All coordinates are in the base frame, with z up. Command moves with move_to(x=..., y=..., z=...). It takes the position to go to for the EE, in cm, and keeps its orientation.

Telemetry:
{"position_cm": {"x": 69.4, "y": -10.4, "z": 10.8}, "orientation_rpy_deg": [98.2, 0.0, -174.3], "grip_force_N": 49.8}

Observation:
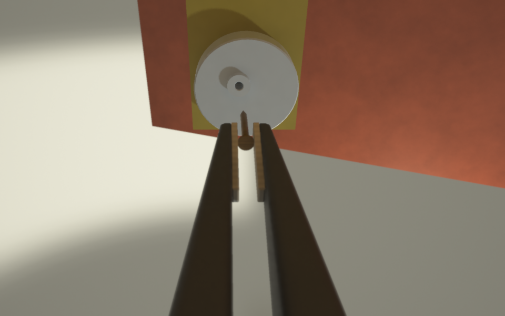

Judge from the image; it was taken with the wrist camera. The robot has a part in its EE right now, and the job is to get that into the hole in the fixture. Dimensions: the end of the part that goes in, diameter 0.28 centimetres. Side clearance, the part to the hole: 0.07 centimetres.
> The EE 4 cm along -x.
move_to(x=65.4, y=-10.4, z=10.8)
